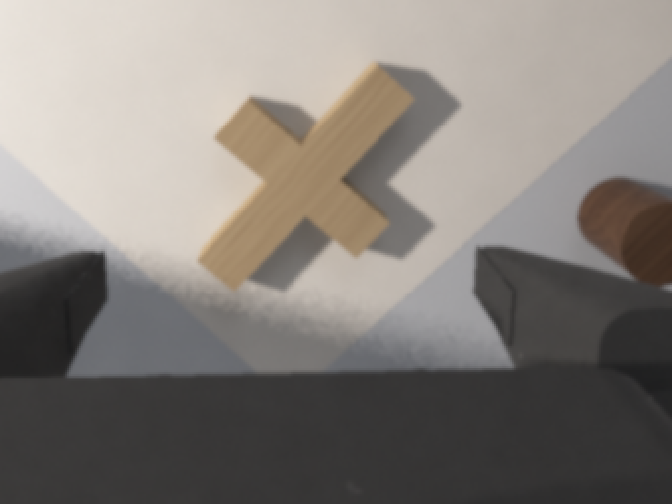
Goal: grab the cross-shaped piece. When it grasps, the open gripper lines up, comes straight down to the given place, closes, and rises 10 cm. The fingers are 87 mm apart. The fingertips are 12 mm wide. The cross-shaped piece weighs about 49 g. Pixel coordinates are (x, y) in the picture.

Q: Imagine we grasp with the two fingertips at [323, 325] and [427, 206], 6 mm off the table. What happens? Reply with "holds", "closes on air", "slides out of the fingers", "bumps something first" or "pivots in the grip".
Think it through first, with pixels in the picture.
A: Way in: clear.
Between the pads: nothing. They close 7 mm to the side of it.
Answer: closes on air
